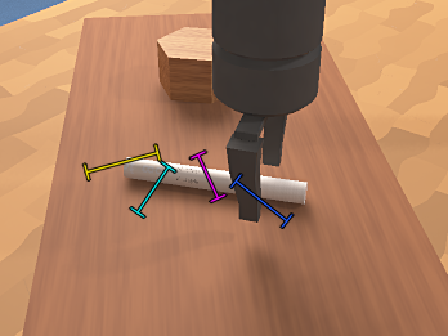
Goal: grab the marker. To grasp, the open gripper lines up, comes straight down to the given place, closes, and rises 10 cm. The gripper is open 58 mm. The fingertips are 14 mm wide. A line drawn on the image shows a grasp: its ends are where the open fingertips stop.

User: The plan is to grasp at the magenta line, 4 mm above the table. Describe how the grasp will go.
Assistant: It's held firmly, and lifts cleanly.
